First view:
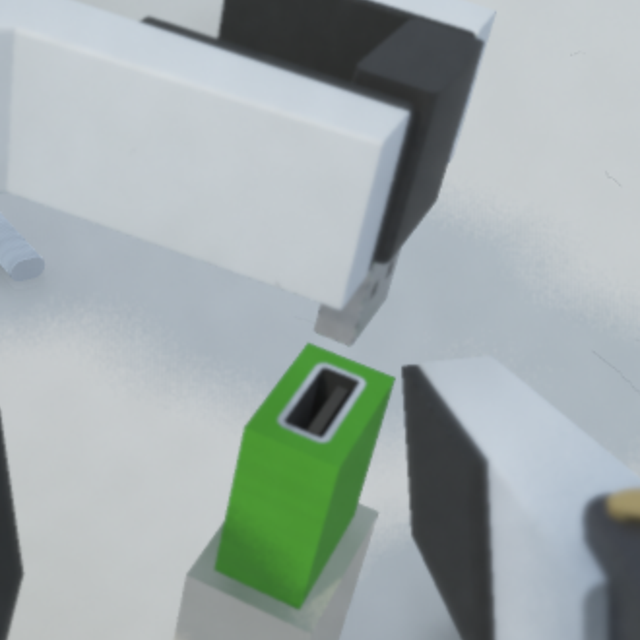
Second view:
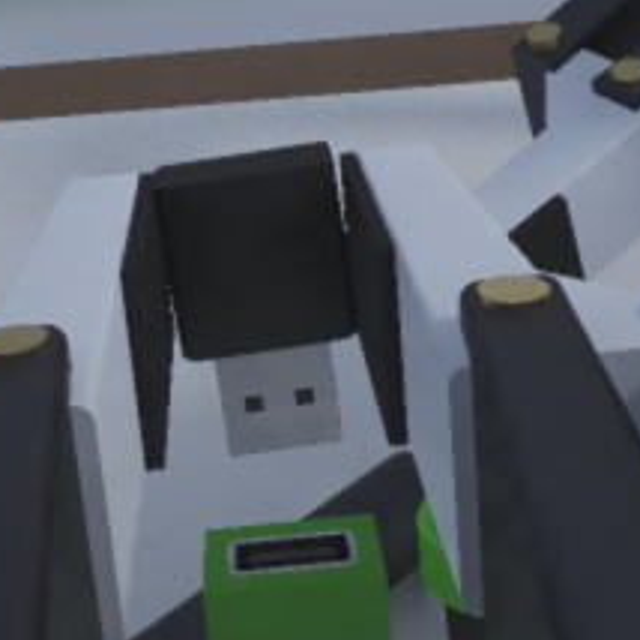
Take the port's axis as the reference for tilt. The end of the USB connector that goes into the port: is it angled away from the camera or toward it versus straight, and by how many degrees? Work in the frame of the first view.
Toward the camera, 3.0°

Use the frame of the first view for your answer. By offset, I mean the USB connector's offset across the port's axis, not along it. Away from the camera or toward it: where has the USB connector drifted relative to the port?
Toward it

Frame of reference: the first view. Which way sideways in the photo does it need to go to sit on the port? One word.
left
